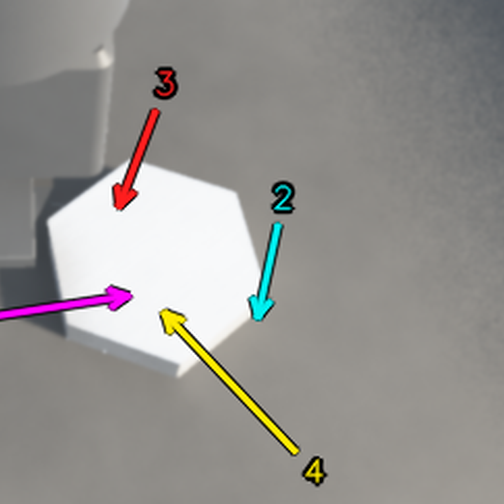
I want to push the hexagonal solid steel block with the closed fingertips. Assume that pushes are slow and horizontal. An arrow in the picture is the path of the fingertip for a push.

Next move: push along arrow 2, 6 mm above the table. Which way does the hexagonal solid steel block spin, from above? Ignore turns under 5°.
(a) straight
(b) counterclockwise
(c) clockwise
c
